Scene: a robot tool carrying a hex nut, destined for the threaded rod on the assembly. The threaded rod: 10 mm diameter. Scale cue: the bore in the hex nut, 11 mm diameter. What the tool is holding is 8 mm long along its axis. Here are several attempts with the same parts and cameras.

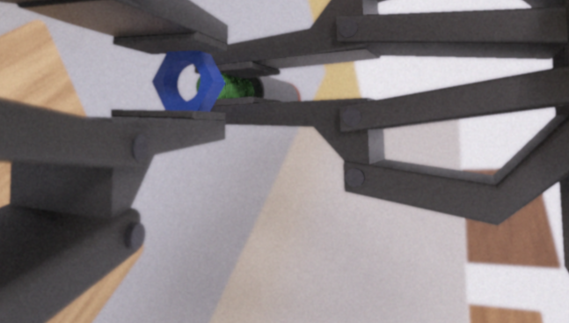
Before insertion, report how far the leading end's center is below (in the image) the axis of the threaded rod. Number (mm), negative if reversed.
0.0
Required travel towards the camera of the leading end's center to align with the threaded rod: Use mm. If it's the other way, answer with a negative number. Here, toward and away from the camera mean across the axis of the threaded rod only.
0.0
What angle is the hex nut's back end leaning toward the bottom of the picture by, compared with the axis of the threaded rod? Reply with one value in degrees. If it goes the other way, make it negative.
0
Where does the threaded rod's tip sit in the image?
(209, 86)
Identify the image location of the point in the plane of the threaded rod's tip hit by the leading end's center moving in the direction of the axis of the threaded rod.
(209, 86)
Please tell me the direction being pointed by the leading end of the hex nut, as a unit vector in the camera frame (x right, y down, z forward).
[0.43, 0.02, 0.90]

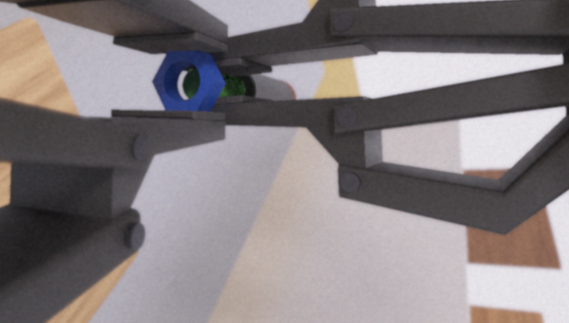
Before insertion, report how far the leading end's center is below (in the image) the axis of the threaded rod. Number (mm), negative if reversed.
-0.1
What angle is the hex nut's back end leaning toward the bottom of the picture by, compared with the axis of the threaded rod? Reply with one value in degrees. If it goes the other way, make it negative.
0
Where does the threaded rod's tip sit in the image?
(196, 84)
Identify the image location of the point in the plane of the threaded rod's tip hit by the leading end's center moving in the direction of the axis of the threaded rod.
(196, 84)
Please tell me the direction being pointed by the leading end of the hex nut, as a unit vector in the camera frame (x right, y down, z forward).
[0.44, 0.03, 0.90]

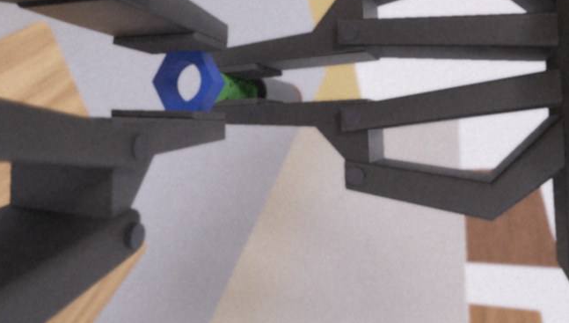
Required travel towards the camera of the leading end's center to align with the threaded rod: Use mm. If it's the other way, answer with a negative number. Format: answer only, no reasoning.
-0.4
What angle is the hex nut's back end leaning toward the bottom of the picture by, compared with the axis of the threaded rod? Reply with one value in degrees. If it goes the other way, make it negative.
0
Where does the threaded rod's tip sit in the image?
(214, 87)
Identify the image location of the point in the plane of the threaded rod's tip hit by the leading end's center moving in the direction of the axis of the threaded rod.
(215, 87)
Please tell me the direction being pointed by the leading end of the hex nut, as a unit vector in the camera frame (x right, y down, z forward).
[0.43, 0.03, 0.90]
